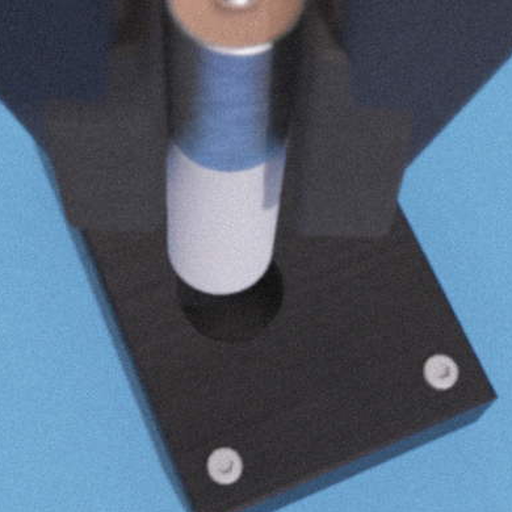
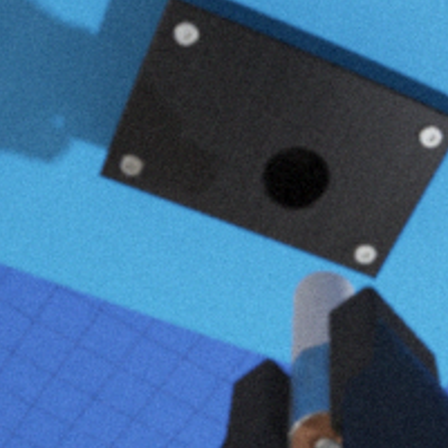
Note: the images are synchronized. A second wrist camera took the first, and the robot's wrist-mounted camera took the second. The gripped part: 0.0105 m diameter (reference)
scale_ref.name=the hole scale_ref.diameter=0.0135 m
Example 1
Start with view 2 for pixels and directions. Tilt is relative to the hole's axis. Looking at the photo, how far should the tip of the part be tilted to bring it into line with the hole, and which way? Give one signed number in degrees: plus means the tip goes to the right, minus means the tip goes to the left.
-3°

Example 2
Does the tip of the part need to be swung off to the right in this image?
No.

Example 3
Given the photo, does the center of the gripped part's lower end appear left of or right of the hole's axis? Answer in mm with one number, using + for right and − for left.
3

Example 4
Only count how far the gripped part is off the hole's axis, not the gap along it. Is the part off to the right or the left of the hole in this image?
The right

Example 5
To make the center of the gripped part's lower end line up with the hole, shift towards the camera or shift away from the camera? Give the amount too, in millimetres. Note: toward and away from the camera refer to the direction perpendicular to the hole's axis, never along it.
towards, 6 mm

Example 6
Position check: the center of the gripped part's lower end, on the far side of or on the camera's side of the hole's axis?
far side

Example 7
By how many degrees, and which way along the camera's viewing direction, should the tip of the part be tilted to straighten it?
6° toward the camera

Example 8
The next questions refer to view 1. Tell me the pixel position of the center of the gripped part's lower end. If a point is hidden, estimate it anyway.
[220, 247]

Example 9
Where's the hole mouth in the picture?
[231, 288]

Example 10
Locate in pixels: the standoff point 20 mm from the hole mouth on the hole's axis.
[232, 238]

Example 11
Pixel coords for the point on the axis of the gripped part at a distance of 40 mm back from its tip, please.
[234, 22]

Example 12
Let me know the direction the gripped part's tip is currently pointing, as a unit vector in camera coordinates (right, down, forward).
[-0.03, 0.52, 0.86]

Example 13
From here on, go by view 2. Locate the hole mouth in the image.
[296, 179]

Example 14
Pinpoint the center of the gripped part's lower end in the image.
[324, 297]

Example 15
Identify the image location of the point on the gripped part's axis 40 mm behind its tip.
[328, 428]

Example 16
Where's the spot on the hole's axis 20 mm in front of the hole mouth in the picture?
[300, 225]

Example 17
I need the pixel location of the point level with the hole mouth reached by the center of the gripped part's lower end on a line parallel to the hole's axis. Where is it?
[312, 204]

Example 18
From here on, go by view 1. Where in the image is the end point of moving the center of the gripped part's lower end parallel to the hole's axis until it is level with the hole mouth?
[220, 336]

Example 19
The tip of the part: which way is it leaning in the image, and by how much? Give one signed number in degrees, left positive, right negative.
2°

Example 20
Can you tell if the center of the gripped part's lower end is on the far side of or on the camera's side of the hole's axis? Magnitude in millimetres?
camera's side, 6 mm

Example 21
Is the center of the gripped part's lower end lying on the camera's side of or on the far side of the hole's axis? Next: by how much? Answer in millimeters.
camera's side, 6 mm
